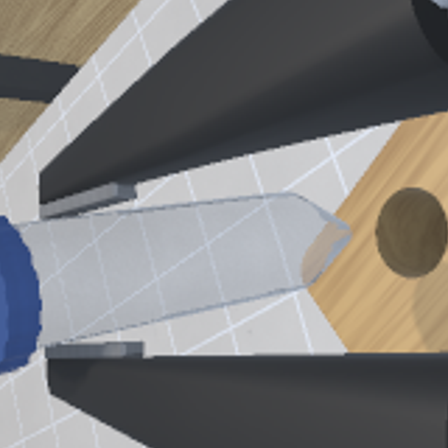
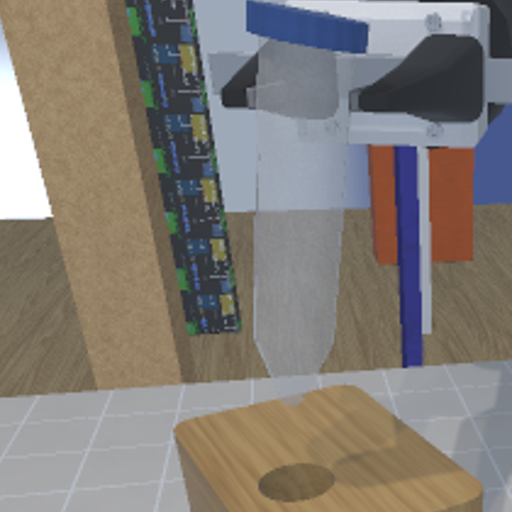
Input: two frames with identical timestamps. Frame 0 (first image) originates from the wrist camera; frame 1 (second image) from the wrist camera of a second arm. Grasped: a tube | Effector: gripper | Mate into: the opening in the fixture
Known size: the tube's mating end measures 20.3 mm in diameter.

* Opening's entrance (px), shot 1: (411, 232)
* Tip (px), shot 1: (342, 232)
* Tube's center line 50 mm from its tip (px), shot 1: (174, 260)
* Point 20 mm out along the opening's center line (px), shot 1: (362, 226)
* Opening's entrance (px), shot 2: (296, 481)
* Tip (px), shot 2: (291, 401)
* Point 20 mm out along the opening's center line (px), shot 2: (288, 420)
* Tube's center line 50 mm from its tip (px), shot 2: (299, 214)
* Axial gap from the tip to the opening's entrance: 26.3 mm
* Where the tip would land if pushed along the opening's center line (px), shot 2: (301, 484)
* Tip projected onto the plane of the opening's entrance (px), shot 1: (408, 239)

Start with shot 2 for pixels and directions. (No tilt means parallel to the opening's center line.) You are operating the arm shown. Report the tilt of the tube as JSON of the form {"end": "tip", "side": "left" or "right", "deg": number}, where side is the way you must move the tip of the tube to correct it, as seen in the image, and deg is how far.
{"end": "tip", "side": "right", "deg": 8}

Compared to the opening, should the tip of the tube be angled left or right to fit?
Right.

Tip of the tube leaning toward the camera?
No

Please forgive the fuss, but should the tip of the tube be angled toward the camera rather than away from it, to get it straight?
Yes
